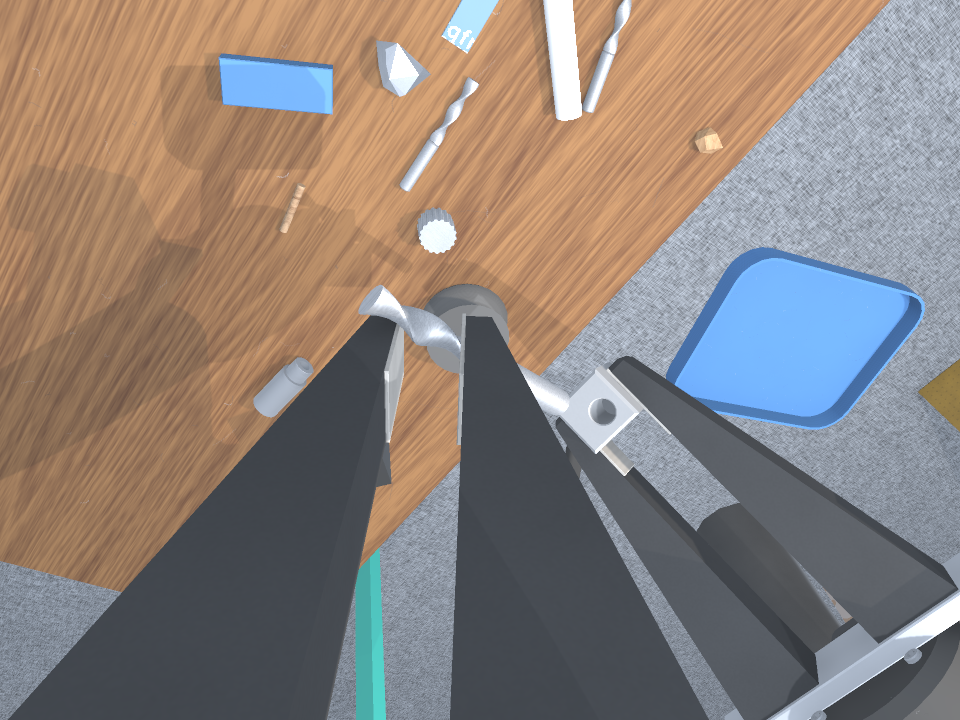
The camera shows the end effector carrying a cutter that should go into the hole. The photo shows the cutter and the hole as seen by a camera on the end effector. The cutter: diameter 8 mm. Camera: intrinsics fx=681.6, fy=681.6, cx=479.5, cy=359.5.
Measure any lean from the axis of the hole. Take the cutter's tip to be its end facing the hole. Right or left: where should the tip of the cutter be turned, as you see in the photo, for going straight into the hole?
left
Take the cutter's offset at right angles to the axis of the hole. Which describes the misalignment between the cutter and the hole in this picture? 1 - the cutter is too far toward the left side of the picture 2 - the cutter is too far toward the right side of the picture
1
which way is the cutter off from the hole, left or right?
left
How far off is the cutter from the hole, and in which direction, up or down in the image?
6.4 mm up
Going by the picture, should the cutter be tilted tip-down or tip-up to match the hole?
tip-up
